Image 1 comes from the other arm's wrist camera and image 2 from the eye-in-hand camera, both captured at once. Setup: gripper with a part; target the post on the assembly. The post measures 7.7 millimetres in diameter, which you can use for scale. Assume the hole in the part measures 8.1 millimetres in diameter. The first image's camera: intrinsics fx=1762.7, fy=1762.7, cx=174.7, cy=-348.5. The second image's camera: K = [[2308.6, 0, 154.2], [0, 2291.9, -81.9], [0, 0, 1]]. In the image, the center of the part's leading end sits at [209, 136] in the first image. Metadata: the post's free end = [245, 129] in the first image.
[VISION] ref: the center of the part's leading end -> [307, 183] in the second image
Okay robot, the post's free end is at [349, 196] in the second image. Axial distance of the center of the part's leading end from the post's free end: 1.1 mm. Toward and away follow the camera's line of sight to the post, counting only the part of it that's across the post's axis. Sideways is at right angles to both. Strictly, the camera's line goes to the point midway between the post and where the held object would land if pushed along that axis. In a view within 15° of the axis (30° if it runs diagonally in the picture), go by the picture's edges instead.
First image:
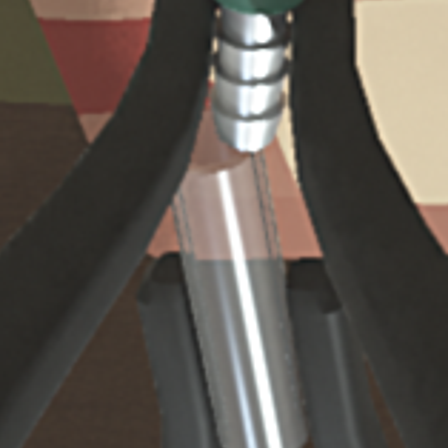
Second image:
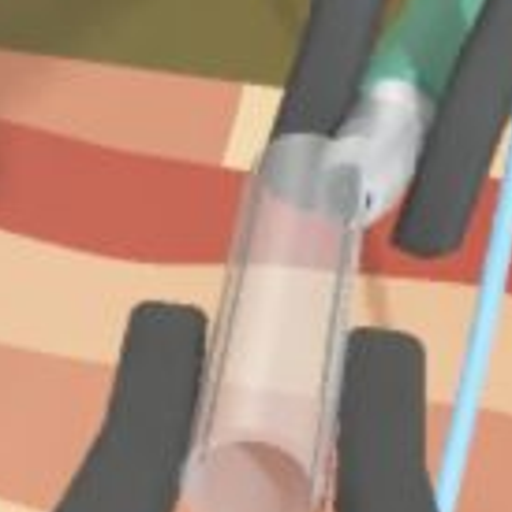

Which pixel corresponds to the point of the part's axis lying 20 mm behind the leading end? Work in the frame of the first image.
[237, 286]
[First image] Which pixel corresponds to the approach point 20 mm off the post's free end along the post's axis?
[234, 284]
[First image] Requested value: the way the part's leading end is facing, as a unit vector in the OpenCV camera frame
[-0.16, -0.89, -0.42]
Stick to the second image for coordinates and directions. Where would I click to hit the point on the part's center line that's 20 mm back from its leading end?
[283, 318]
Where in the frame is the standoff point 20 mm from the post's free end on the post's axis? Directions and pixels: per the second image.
[283, 306]
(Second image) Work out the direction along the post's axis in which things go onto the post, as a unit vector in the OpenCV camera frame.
[0.33, -0.32, 0.89]
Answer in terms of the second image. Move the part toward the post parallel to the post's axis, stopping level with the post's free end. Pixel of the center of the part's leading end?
[310, 178]
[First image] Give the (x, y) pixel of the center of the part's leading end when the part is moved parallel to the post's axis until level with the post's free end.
[209, 128]
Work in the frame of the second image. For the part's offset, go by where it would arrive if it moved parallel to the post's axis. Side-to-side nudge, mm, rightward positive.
4 mm
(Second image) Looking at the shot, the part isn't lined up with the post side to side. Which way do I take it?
Right
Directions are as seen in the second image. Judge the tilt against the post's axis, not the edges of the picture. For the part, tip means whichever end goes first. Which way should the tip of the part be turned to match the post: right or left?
Right
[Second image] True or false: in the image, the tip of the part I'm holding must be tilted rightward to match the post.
True
